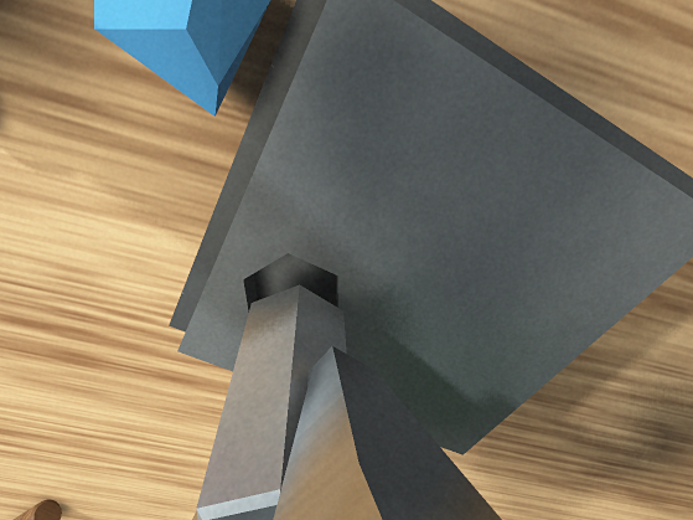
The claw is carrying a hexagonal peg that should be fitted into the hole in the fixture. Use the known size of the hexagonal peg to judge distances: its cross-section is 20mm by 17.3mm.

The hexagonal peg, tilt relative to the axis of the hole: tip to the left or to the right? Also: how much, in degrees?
right, 1°
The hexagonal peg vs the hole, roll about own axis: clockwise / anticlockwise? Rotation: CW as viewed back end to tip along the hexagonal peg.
clockwise
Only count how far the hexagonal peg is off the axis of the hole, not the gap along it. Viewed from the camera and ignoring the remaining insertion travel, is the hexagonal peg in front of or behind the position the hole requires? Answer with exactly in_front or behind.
behind
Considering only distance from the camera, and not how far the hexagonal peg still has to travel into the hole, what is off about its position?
It is too far from the camera
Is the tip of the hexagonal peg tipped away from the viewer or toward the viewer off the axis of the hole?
toward
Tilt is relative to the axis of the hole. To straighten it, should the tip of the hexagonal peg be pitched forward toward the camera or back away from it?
The tip should be pitched back away from the camera.
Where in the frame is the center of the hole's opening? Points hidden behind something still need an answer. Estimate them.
(292, 300)
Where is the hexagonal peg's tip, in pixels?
(296, 324)
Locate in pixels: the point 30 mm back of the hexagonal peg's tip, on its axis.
(282, 472)
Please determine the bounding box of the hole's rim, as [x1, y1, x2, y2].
[244, 256, 338, 339]
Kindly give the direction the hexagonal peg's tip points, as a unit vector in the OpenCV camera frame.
[0.03, -0.54, 0.84]
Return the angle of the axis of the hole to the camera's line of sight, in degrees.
34°
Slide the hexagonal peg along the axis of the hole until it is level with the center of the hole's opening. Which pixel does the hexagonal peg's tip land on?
(296, 311)
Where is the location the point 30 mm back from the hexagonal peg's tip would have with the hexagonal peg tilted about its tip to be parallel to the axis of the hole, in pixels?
(285, 467)
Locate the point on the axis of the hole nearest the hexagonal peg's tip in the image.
(291, 312)
